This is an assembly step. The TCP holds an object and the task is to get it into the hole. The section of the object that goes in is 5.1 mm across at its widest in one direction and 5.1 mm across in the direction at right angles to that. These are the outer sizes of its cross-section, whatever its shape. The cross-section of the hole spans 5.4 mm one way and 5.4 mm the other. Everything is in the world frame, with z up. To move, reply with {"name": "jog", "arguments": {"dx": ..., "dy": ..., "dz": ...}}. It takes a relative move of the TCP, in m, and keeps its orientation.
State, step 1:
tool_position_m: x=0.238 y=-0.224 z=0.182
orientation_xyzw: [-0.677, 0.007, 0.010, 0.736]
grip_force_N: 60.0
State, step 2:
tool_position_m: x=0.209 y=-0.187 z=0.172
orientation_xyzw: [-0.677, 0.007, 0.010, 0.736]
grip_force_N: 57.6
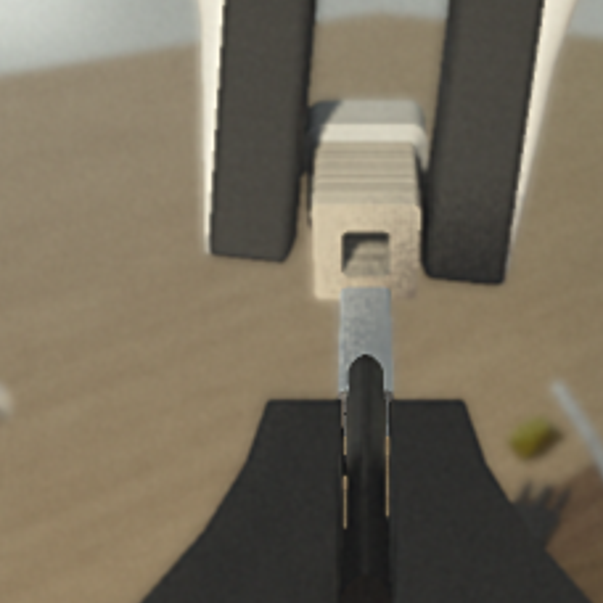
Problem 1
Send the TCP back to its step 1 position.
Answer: {"name": "jog", "arguments": {"dx": 0.029, "dy": -0.037, "dz": 0.010}}
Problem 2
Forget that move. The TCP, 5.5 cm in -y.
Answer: {"name": "jog", "arguments": {"dx": 0.000, "dy": -0.055, "dz": 0.000}}
